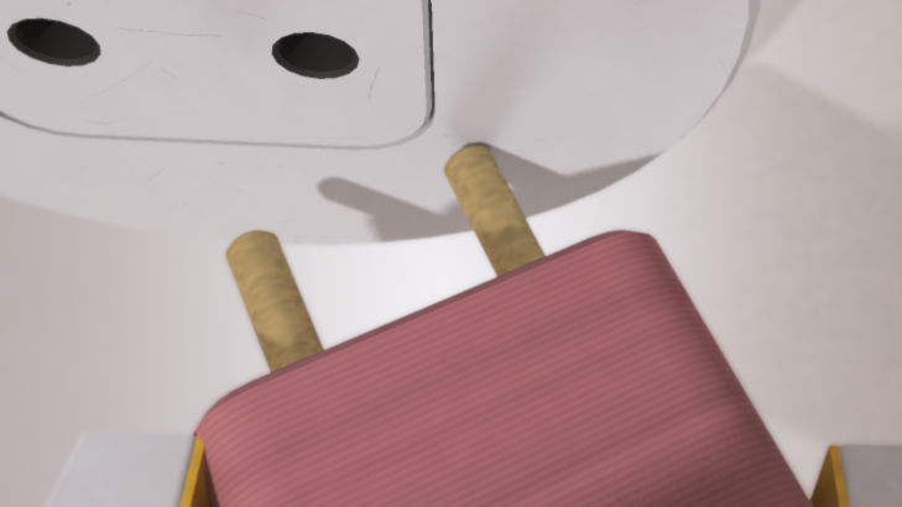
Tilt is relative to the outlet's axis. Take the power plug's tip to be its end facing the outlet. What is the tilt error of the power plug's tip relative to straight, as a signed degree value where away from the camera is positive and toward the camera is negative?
+10°

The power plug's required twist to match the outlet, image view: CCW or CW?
CW

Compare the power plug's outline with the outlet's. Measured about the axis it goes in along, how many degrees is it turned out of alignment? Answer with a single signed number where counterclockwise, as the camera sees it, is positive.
+2 degrees

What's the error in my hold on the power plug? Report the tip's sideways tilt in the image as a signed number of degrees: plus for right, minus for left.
-25°

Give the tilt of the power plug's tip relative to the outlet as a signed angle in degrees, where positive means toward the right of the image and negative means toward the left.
-25°

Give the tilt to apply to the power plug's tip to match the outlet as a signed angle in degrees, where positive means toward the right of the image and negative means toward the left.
+25°

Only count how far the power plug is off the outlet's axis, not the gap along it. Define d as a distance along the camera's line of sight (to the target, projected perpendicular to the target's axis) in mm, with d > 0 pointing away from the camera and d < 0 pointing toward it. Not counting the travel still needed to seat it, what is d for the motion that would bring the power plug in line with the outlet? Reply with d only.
-11.2

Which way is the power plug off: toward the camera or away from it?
Away from the camera, 11.2 mm.

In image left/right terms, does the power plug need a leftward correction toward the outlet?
Yes

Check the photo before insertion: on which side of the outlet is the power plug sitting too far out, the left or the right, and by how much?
The right, 14.6 mm

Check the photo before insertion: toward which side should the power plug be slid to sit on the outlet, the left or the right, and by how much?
The left, 14.6 mm
